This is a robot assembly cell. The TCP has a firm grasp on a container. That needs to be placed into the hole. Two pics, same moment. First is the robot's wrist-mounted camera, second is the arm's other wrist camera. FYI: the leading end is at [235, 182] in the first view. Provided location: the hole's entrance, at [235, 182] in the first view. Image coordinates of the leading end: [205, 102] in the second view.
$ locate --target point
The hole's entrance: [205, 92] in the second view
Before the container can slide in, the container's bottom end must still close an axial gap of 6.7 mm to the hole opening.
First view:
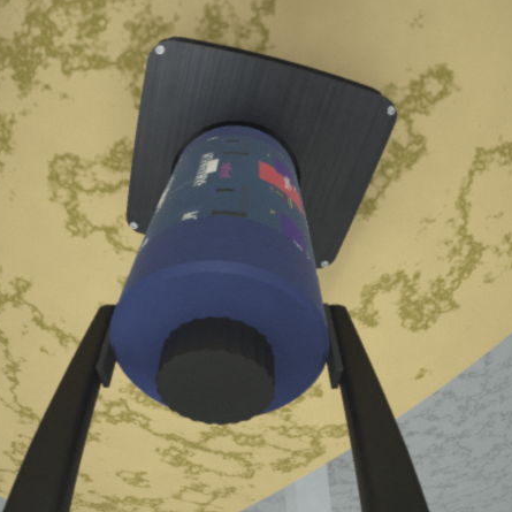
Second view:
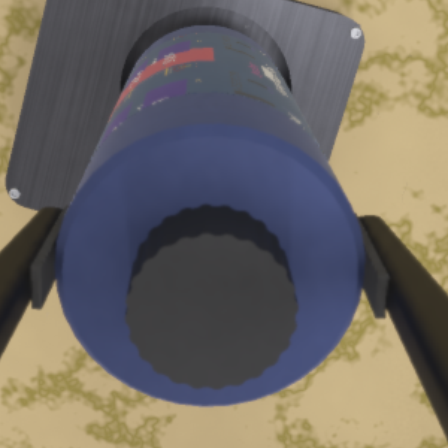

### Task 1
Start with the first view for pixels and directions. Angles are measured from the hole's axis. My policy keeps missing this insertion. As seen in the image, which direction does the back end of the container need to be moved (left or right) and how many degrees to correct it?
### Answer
Right, 2 degrees
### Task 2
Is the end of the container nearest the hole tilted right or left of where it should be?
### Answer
right
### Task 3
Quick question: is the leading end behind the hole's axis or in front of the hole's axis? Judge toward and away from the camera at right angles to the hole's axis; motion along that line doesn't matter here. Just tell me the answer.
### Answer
in front
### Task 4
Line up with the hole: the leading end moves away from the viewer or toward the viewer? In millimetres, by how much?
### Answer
2.8 mm away
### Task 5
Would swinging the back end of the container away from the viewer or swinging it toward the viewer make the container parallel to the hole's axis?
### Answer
away
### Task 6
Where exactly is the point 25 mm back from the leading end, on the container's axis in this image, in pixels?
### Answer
[233, 203]
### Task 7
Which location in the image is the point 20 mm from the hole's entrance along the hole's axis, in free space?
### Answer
[234, 198]
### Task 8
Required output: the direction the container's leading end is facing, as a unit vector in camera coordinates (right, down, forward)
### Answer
[0.03, -0.64, 0.76]
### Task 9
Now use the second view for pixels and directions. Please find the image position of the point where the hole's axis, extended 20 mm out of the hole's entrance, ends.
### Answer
[204, 104]
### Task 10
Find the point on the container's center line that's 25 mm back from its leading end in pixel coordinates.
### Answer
[205, 122]
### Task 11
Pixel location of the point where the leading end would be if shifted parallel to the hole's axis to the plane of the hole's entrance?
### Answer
[205, 99]
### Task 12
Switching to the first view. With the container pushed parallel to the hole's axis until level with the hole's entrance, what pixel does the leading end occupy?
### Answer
[235, 177]
